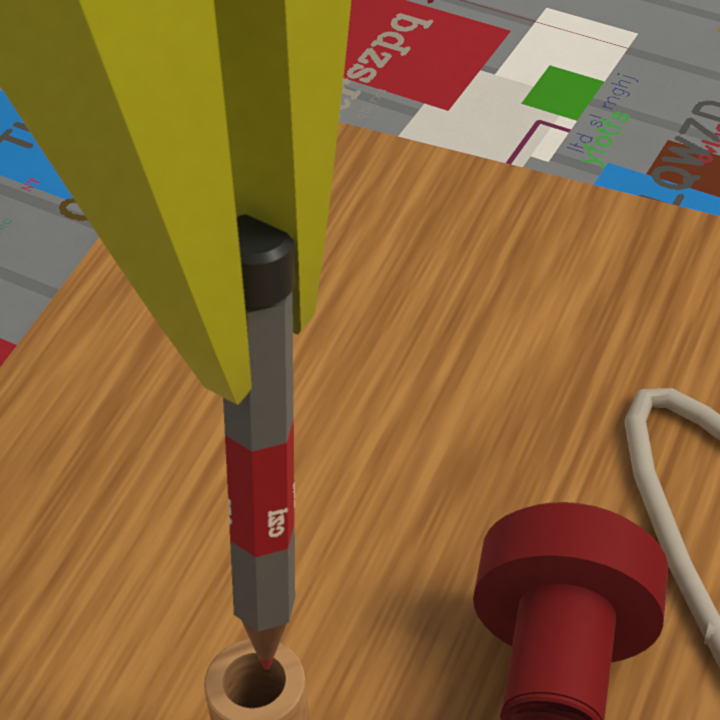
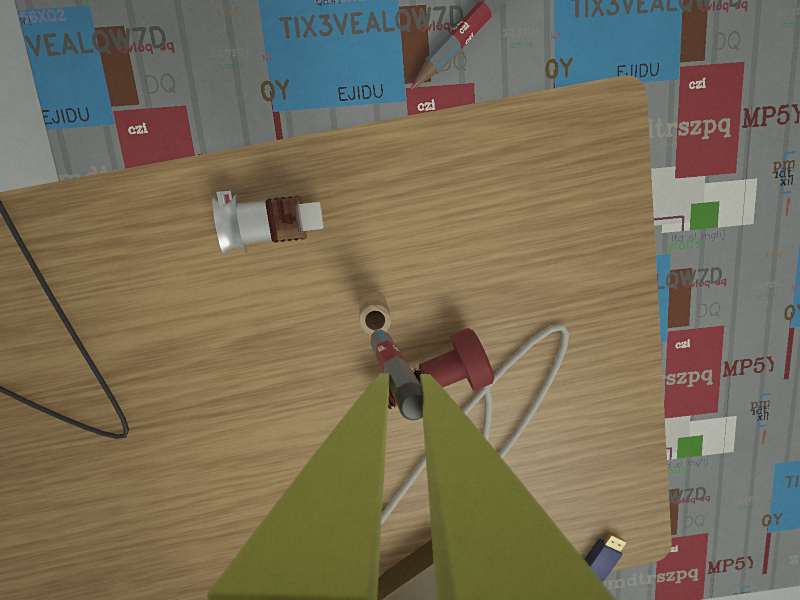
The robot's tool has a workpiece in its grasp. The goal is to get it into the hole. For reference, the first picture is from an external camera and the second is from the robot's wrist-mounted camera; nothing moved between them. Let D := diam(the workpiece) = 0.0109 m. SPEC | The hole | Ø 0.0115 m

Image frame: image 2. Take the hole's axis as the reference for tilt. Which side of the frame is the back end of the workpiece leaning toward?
Right

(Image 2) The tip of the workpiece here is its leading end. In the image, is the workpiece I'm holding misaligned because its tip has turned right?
No

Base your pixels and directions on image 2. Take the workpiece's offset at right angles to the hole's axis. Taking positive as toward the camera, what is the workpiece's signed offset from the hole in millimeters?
-3.6 mm

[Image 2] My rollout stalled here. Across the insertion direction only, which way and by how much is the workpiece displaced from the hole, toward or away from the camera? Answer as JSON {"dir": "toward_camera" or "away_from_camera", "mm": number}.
{"dir": "away_from_camera", "mm": 3.6}
